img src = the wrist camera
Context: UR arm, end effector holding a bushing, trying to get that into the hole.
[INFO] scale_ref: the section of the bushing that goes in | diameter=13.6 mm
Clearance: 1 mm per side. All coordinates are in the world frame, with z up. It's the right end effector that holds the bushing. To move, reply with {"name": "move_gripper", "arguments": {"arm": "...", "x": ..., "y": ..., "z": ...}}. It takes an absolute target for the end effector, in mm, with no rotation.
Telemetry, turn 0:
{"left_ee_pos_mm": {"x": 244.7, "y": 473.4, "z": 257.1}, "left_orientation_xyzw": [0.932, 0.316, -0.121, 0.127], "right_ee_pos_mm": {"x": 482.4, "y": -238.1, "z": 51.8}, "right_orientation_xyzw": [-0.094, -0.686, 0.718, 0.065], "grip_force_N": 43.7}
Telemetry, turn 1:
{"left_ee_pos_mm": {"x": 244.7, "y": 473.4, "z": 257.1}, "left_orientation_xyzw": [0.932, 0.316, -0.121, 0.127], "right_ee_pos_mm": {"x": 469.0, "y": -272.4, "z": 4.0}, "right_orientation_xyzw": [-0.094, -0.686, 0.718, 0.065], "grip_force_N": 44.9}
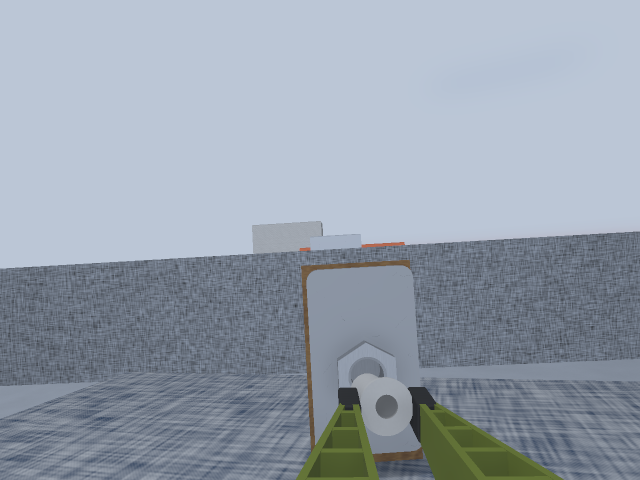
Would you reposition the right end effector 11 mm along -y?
{"name": "move_gripper", "arguments": {"arm": "right", "x": 469.0, "y": -283.4, "z": 4.0}}
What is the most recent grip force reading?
44.9 N
